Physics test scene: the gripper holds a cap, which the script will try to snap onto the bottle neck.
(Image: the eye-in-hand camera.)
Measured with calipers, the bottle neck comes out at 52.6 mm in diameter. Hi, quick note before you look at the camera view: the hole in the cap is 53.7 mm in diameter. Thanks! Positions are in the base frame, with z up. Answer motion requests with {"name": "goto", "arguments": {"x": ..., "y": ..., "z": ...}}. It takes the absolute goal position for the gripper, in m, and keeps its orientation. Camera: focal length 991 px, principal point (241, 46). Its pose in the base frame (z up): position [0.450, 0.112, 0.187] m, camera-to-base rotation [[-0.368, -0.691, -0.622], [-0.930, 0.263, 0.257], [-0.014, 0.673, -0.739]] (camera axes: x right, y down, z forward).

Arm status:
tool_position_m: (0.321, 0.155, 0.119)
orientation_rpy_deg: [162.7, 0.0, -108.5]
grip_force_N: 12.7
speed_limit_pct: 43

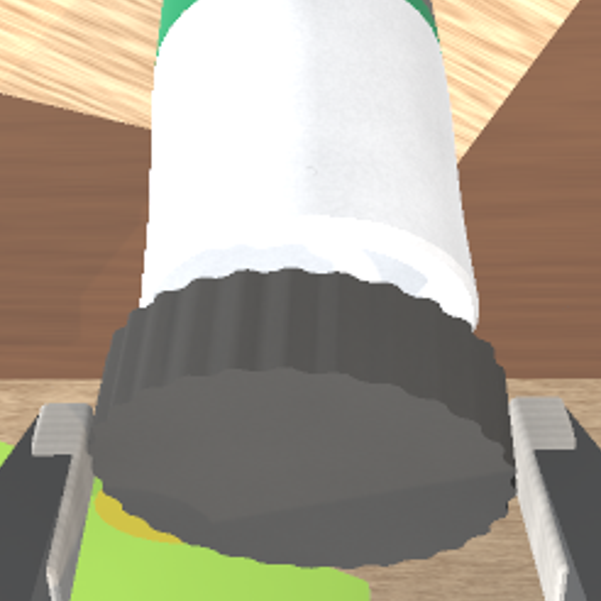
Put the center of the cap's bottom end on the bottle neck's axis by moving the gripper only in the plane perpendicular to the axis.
{"name": "goto", "arguments": {"x": 0.321, "y": 0.154, "z": 0.119}}
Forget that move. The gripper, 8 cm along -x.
{"name": "goto", "arguments": {"x": 0.241, "y": 0.155, "z": 0.119}}
